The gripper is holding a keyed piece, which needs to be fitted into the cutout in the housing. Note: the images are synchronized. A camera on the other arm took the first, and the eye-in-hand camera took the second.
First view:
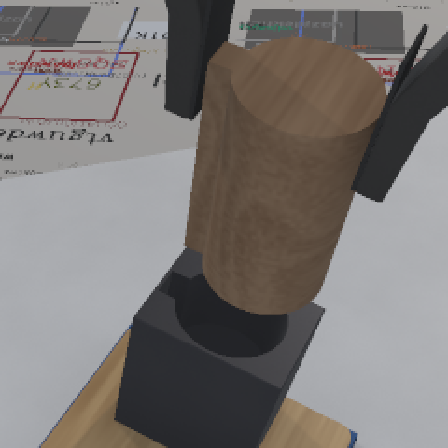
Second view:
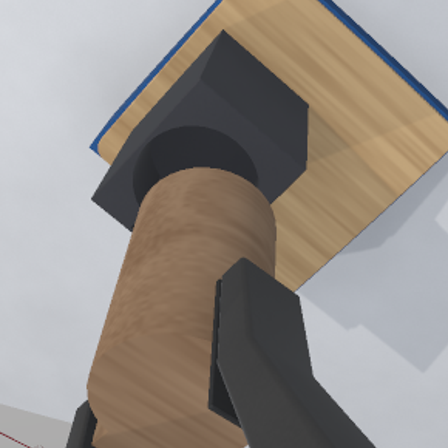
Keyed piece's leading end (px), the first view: x=263, y=266
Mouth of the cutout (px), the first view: x=232, y=312
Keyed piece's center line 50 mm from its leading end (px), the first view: x=298, y=128
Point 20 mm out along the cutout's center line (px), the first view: x=246, y=268
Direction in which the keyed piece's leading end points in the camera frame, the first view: [-0.06, 0.55, 0.84]
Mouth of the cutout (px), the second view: x=195, y=185
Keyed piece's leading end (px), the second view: x=206, y=228
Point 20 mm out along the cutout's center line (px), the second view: x=184, y=217
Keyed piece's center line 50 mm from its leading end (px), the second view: x=184, y=360
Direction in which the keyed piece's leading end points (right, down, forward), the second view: [0.05, -0.45, 0.89]
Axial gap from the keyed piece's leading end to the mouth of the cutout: 28 mm
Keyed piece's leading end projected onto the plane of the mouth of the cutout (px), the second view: x=219, y=183
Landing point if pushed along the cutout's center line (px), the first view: x=241, y=328
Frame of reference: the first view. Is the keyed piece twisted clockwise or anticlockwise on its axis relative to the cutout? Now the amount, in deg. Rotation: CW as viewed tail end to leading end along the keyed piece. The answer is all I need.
0 degrees
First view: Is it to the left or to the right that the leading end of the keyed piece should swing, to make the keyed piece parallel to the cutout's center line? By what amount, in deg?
Left, 4 degrees
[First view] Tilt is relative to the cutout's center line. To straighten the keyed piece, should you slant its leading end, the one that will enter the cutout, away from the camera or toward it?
toward
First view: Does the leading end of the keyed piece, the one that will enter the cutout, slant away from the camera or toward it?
away
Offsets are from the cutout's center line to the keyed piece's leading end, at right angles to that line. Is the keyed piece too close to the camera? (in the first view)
Yes.
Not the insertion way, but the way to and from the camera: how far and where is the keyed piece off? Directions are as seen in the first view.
5 mm too close to the camera
